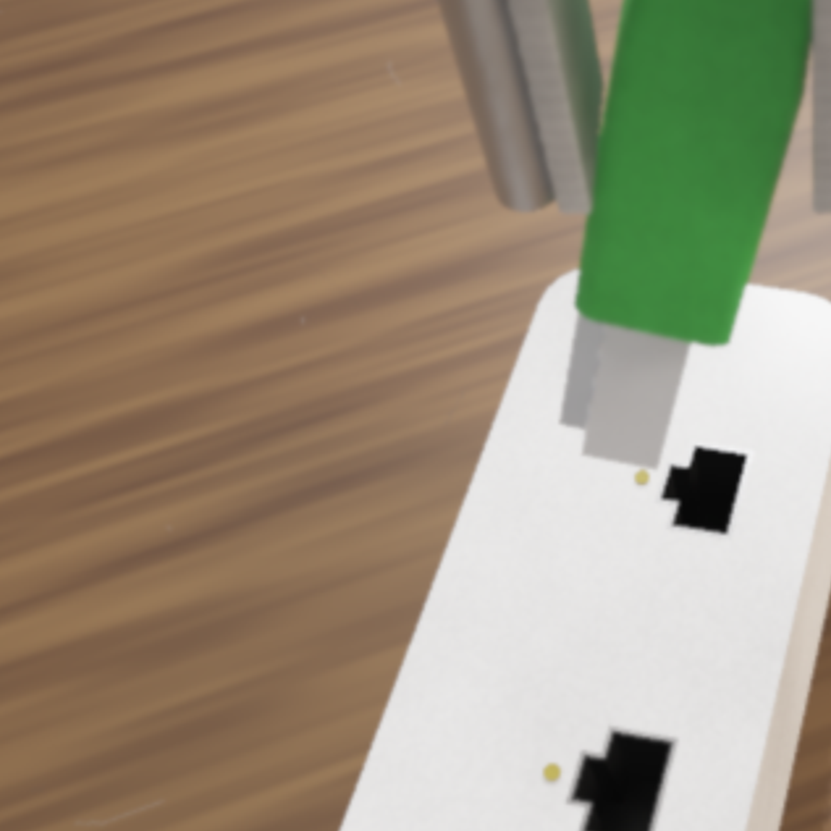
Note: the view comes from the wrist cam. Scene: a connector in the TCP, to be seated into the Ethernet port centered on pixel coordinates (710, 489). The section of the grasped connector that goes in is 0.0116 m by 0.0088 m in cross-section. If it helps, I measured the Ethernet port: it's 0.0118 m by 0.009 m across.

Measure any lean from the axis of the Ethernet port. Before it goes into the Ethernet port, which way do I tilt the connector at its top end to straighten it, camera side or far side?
Camera side
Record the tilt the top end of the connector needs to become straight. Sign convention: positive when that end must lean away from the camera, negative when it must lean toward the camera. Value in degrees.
-10°
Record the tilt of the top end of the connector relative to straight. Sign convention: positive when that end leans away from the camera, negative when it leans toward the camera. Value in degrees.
10°
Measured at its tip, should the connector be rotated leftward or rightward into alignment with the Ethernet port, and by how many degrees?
Rightward, 19°
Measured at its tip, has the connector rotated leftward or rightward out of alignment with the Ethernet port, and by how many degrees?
Leftward, 19°
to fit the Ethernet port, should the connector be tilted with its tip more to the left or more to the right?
right
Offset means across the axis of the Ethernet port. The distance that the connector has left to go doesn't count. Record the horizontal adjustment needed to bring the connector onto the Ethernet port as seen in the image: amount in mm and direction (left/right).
8 mm right
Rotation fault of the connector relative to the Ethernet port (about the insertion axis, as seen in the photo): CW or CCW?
CCW
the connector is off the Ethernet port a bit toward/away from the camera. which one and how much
toward, 15 mm
